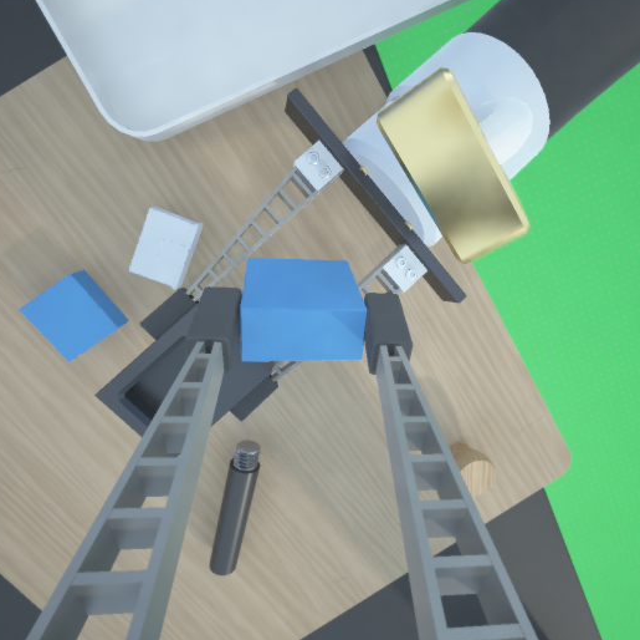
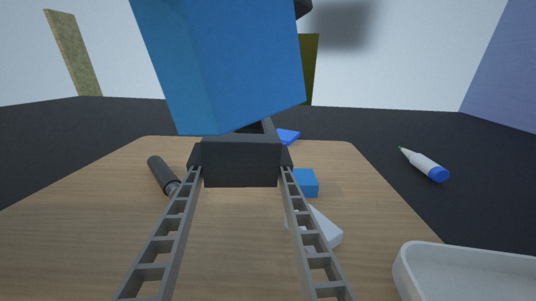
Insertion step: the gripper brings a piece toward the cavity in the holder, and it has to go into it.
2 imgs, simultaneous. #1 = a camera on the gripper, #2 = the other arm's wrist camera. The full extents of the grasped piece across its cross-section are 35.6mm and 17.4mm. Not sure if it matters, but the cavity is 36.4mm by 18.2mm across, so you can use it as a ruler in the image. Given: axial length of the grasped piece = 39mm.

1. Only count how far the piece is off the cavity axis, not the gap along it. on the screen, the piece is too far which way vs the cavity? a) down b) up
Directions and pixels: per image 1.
b
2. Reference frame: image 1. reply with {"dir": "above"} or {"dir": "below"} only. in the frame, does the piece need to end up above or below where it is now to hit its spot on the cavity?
{"dir": "below"}
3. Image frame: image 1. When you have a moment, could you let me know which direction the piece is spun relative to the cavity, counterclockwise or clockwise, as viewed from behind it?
Clockwise
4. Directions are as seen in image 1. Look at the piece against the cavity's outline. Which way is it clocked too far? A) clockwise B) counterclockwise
A
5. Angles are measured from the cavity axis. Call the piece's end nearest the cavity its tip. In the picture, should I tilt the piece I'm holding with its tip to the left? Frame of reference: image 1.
No
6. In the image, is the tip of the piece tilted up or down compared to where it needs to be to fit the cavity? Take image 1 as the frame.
up
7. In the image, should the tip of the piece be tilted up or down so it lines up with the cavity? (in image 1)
down
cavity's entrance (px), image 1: (169, 383)
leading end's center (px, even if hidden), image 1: (298, 281)
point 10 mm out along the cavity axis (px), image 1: (161, 391)
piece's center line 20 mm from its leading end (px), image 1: (301, 306)
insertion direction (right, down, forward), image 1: [-0.12, -0.16, 0.98]
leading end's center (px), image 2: (251, 116)
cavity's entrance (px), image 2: (249, 122)
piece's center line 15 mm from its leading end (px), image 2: (238, 58)
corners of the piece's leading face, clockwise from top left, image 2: (180, 136), (266, 106), (306, 101), (221, 135)
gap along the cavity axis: 25.0 mm
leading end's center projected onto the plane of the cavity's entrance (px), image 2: (248, 187)
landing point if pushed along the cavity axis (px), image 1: (299, 274)
